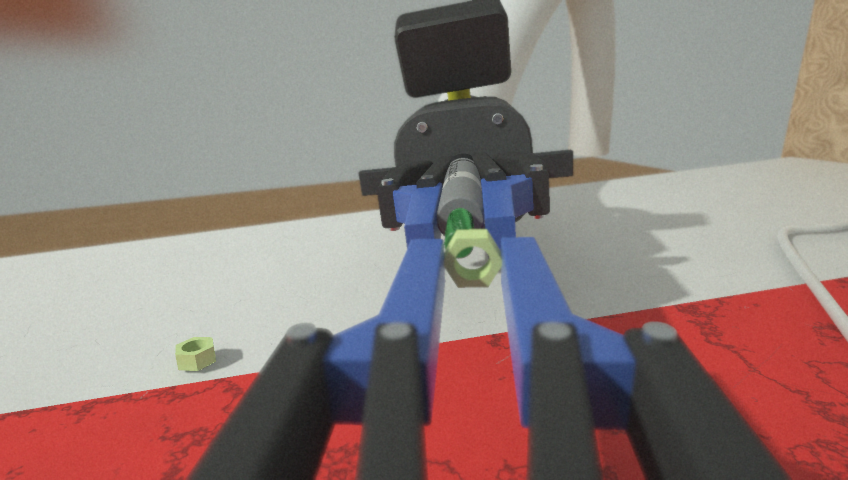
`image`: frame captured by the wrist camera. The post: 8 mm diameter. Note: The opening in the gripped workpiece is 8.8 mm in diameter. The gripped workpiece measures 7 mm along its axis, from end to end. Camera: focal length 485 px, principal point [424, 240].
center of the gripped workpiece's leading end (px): [472, 253]
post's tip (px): [459, 245]
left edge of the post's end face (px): [444, 244]
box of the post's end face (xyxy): [444, 231, 473, 258]
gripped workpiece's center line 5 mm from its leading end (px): [472, 260]
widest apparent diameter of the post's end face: 29 px
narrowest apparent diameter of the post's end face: 27 px
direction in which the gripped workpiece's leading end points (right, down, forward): [0.09, -0.34, 0.94]
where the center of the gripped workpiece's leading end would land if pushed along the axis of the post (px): [472, 248]
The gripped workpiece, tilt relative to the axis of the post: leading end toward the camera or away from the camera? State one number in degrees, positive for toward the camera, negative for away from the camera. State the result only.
0
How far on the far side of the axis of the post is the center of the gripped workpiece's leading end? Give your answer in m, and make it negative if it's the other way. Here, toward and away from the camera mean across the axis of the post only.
0.001
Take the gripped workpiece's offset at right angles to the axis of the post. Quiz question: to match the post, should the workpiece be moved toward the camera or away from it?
Toward it
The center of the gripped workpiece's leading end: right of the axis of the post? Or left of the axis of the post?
right
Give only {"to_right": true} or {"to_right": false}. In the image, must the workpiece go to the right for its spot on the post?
{"to_right": false}
